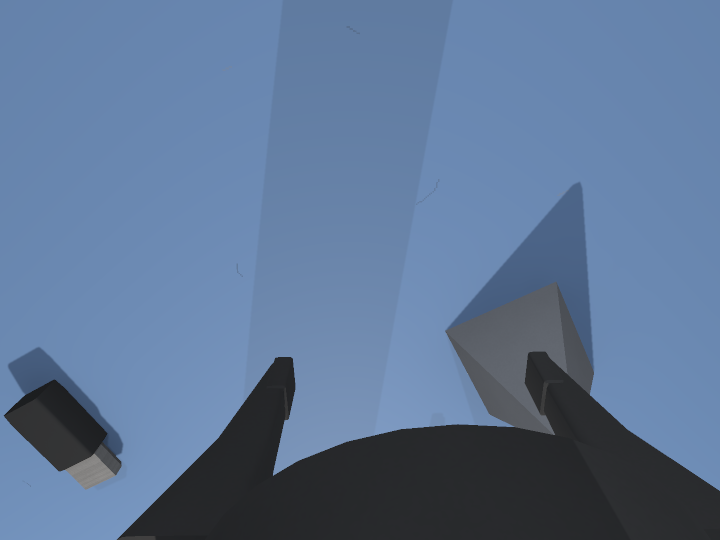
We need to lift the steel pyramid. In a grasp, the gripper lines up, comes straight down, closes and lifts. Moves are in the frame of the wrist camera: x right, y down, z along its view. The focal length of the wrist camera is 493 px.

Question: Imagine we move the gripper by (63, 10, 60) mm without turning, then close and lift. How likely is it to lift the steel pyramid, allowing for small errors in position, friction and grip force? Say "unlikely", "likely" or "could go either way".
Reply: unlikely

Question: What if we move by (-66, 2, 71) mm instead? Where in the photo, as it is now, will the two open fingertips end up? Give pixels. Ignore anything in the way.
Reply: (164, 342) and (316, 338)

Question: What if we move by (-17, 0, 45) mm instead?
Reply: (264, 347) and (439, 343)

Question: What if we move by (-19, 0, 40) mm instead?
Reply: (256, 349) and (435, 345)

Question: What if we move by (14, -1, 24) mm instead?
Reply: (346, 353) and (544, 349)
